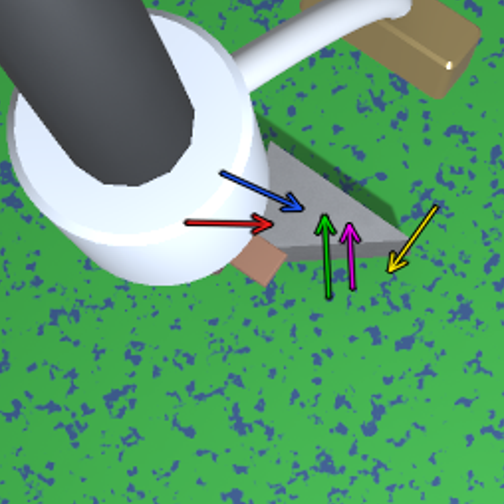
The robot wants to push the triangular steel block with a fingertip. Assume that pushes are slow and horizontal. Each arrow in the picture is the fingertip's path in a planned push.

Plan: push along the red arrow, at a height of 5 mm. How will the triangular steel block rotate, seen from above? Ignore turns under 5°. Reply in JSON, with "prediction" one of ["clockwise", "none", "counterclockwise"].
{"prediction": "none"}
